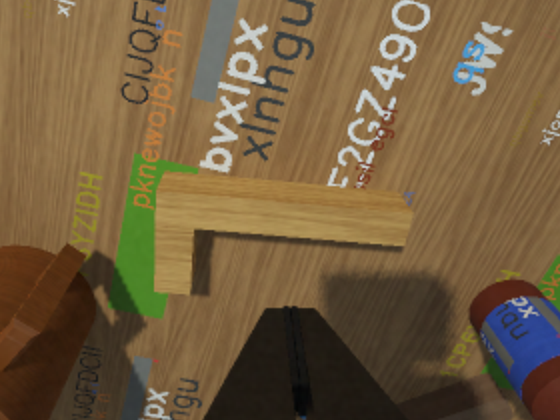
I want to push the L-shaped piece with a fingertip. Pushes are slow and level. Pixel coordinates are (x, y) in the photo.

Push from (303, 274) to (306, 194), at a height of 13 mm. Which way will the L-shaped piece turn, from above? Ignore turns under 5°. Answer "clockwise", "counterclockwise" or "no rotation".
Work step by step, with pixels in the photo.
In the photo, it goes mostly up.
The center of mass is at (255, 218).
The push's line passes right of the center of mass.
Pushing up, right of the center of mass, turns it counterclockwise.
Answer: counterclockwise
